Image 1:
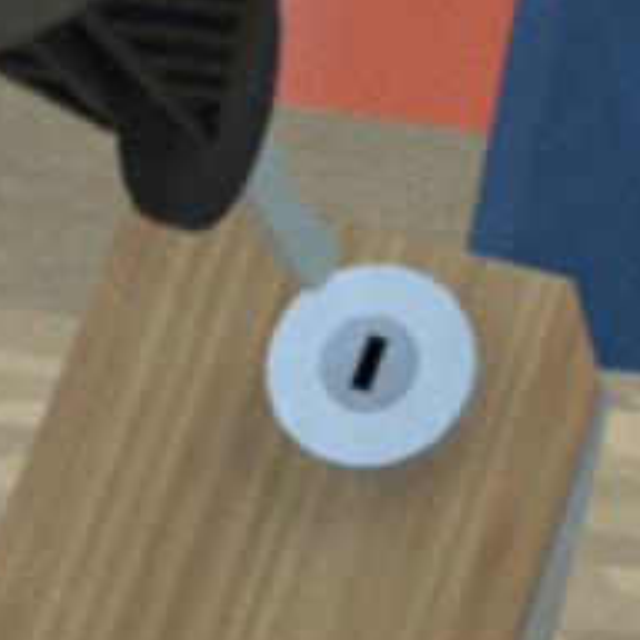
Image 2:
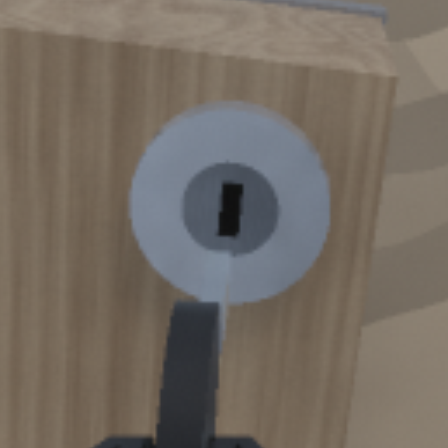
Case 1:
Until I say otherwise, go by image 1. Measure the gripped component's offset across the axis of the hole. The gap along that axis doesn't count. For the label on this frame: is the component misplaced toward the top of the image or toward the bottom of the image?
Top
